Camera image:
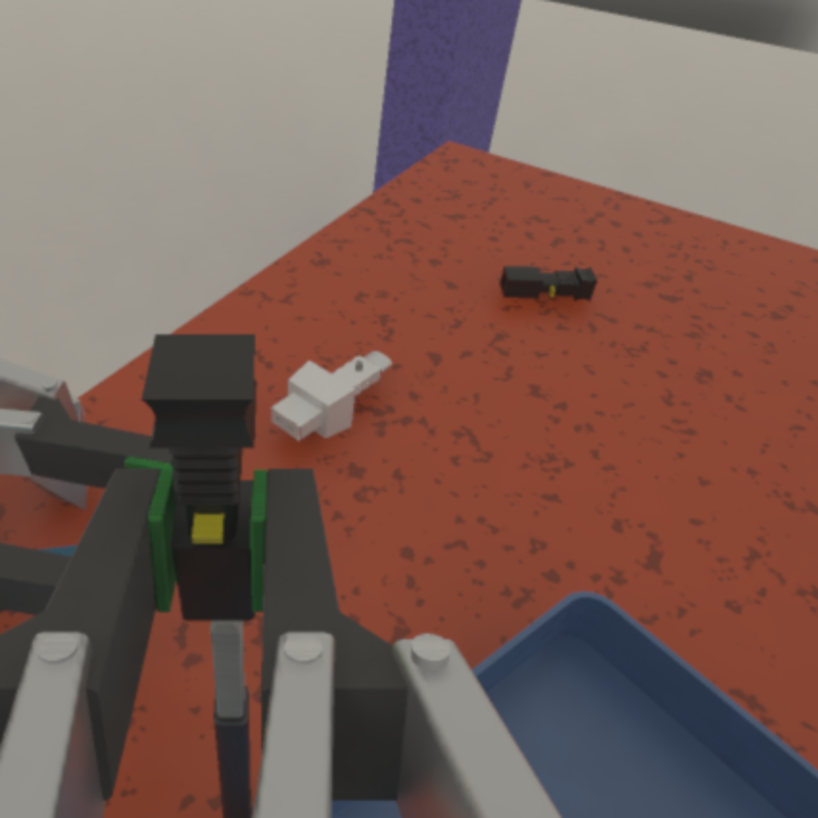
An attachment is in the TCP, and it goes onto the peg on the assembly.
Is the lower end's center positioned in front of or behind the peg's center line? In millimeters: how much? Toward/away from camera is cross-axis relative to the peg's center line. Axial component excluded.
3.9 mm in front

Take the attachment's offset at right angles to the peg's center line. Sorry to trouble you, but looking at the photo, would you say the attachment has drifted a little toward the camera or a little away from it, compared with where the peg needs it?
toward

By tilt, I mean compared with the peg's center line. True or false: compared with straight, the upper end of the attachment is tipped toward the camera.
False

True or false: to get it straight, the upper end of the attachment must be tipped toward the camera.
True

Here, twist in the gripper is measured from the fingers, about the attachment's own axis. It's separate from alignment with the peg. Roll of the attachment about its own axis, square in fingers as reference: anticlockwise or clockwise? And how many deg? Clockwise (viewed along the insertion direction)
0°

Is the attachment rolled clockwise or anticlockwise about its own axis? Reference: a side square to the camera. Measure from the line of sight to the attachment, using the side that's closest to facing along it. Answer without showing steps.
clockwise
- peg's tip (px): (226, 611)
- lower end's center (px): (220, 586)
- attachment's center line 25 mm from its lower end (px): (213, 499)
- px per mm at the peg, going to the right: 4.7
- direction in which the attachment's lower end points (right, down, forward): [0.00, 0.74, 0.67]
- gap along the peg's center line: 15.0 mm
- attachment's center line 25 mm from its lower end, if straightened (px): (215, 503)
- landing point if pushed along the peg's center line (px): (223, 627)
